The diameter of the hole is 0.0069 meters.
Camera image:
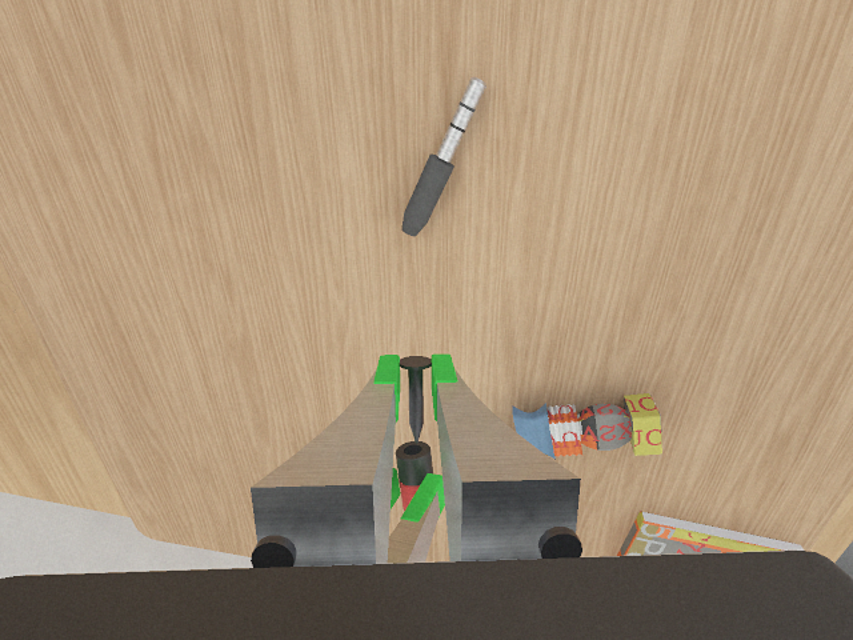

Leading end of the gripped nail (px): [416, 442]
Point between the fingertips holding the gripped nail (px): [415, 371]
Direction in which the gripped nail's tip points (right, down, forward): [0.01, 0.97, 0.24]
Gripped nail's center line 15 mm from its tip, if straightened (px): [411, 401]
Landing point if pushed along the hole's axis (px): [420, 469]
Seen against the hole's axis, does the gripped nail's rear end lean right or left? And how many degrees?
5 deg right
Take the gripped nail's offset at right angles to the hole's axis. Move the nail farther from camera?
Yes
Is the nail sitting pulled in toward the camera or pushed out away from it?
Pulled in toward the camera, 13.3 mm.
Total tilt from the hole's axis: 6 deg
